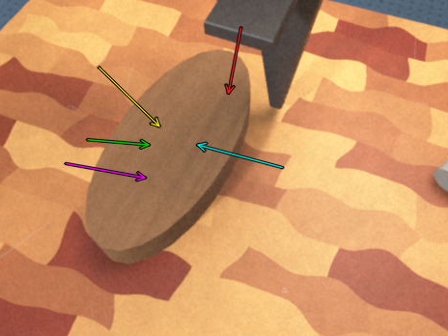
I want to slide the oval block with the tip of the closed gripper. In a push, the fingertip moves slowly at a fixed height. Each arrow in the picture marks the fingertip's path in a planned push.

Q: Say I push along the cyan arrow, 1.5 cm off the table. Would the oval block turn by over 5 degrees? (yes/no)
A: no

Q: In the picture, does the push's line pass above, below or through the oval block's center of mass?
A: Through it

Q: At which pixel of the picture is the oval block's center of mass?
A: [177, 144]
